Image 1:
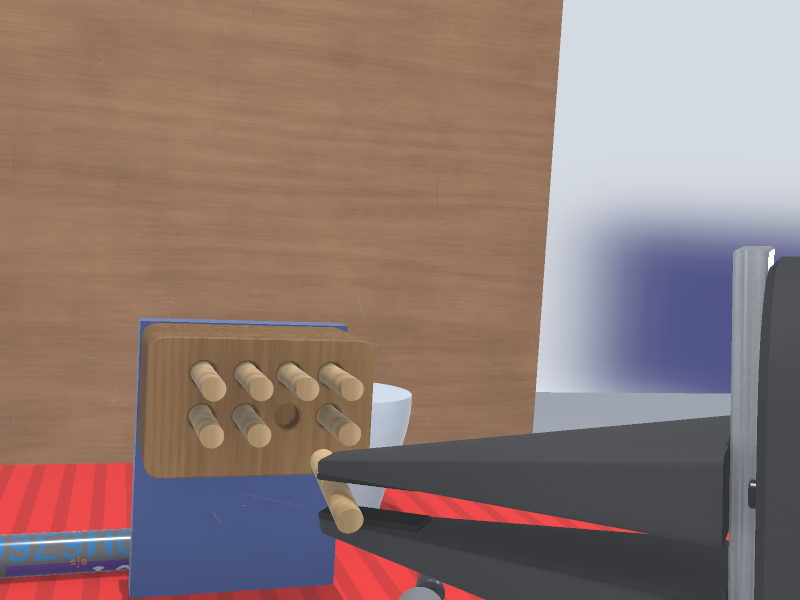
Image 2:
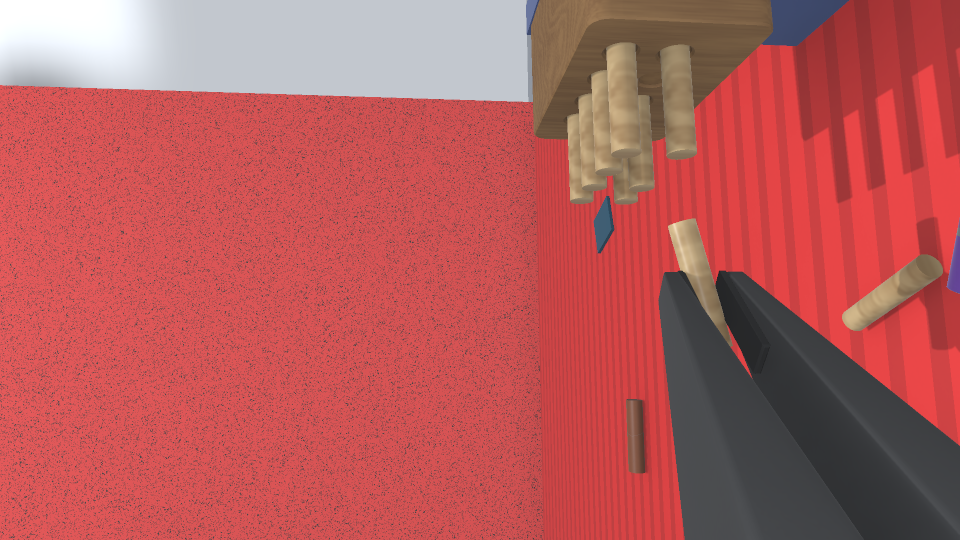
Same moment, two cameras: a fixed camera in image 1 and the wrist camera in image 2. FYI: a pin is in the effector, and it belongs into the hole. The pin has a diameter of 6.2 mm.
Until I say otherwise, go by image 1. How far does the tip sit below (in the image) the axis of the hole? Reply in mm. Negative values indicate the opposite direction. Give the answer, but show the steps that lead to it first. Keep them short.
Tip at (321,460), hole at (287,417)
Gap along the axis ≈ 35.1 mm
Pushed straight in, it lands at (292,429)
Its miss has a component of 12.7 px down in the image
Scale that way ≈ 3.44 px/mm
Offset = 12.7 / 3.44 = 3.7 mm
Answer: +3.7
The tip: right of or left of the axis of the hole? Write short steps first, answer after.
Tip at (321,460), hole at (287,417)
Gap along the axis ≈ 35.1 mm
Pushed straight in, it lands at (292,429)
Its miss has a component of 5.0 px right
Scale that way ≈ 3.45 px/mm
Offset = 5.0 / 3.45 = 1.4 mm
Answer: Right
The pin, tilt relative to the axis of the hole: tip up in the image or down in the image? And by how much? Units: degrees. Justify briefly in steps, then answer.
Tip at (321,460)
20 mm back along its center line: (340,500)
If it were straight, that would be at (342,482)
The difference has a component of 19.0 px down in the image
At about 4.24 px/mm, that's 19.0 / 4.24 = 4.5 mm
Its tail end leans asin(4.5 / 20) = 13° that way, so its tip points up in the image
Answer: 13° up
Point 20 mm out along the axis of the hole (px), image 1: (303,432)
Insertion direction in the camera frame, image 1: [-0.32, -0.09, 0.94]
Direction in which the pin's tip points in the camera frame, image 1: [-0.29, -0.31, 0.91]
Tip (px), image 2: (681,222)
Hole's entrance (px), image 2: (654,80)
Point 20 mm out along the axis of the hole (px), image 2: (659,160)
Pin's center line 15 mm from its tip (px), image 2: (700,287)
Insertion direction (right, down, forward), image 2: [-0.01, -0.99, 0.17]
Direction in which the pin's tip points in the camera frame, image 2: [-0.23, -0.96, 0.14]
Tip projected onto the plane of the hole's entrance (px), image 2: (671,77)
